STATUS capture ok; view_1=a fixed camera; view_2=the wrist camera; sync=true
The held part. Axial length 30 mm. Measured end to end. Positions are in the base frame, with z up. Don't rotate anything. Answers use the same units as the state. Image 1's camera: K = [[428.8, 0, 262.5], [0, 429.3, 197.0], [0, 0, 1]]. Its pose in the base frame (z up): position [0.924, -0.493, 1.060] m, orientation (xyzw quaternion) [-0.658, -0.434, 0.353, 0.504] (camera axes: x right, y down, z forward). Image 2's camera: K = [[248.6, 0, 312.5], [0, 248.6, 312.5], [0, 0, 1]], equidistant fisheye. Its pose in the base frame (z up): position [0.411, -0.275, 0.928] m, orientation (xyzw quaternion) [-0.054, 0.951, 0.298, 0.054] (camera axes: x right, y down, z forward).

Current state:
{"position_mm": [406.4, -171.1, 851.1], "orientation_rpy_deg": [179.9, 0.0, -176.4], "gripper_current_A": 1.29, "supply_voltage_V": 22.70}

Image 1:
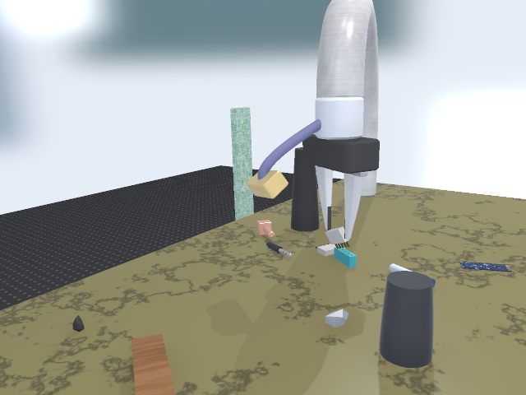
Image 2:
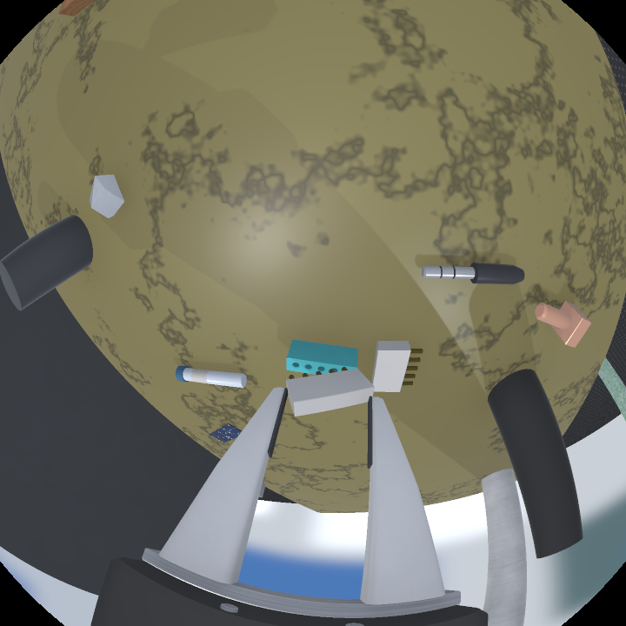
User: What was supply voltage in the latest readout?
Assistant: 22.70 V

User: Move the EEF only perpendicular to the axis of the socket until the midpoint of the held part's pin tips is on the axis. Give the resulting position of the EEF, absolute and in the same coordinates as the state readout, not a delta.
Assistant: [405.0, -167.1, 851.1]
